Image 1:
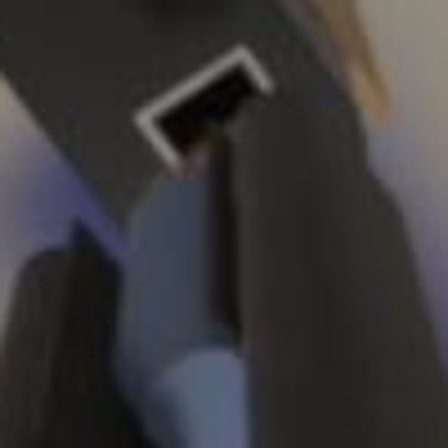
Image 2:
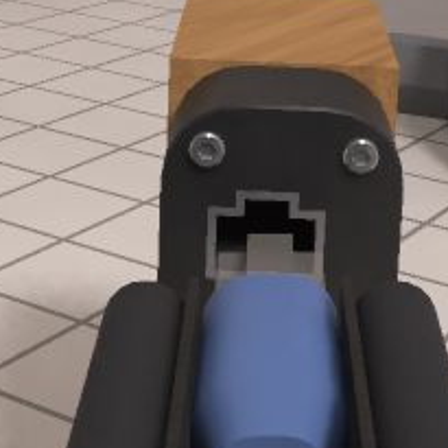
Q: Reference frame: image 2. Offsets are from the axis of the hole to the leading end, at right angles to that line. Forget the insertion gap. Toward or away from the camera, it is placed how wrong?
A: Too much toward the camera
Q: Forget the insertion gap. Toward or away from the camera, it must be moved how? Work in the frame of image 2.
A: Away from the camera
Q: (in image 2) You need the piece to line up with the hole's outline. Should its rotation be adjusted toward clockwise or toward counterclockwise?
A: It should be adjusted toward clockwise.
